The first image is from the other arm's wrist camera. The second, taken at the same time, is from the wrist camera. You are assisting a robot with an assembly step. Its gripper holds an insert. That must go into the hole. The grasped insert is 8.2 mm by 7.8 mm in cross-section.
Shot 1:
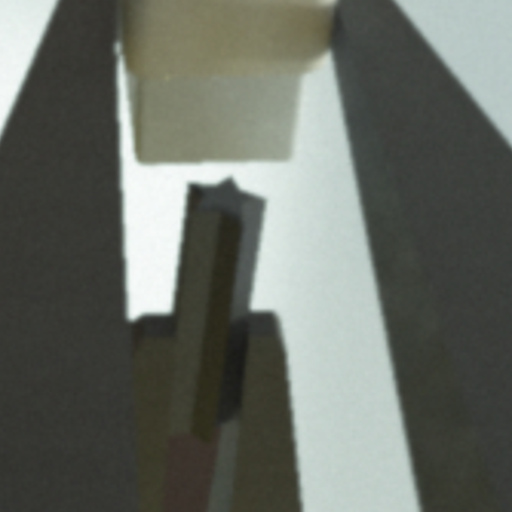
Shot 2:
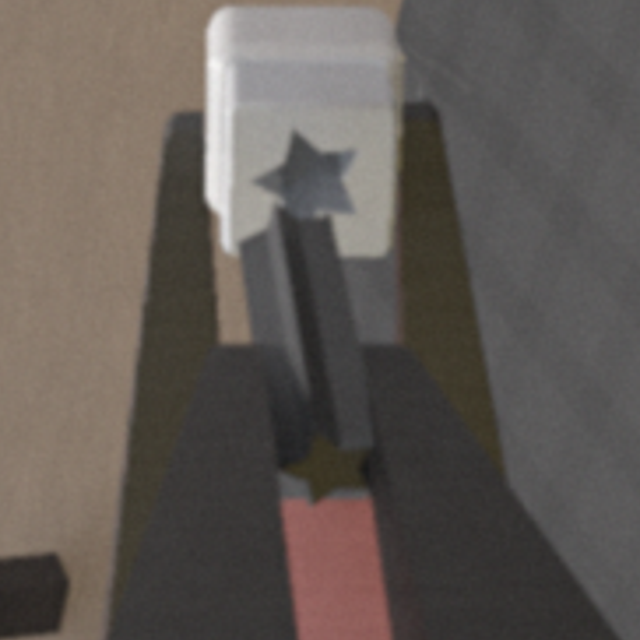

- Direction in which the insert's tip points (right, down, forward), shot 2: [-0.04, -0.57, 0.82]
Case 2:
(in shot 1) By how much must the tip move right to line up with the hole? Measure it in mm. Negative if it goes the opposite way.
-2
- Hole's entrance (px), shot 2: (310, 182)
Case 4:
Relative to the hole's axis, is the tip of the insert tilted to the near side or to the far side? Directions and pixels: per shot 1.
Far side
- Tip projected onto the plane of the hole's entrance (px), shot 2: (283, 190)
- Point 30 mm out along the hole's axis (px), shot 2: (327, 326)
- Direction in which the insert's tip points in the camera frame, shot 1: [0.07, -0.89, -0.45]
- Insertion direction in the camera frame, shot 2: [0.03, -0.39, 0.92]
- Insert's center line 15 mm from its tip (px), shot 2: (307, 347)
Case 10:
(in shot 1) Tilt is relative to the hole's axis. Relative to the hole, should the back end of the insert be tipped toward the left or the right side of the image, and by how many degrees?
Toward the right side, 2 degrees
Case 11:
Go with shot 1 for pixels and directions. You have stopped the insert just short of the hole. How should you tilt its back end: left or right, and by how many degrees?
Right, 2°
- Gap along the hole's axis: 11 mm
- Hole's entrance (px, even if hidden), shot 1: (207, 110)
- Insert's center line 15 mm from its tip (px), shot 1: (208, 314)
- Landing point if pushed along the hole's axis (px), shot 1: (232, 115)
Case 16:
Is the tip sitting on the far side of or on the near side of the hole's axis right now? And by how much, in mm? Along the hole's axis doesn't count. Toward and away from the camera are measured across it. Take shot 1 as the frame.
0 mm
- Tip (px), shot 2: (287, 238)
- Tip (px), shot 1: (225, 194)
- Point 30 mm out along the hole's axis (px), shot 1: (190, 310)
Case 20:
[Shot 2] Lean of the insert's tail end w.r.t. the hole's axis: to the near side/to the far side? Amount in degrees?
Far side, 12°
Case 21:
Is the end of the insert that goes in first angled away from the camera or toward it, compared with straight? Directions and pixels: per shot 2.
toward
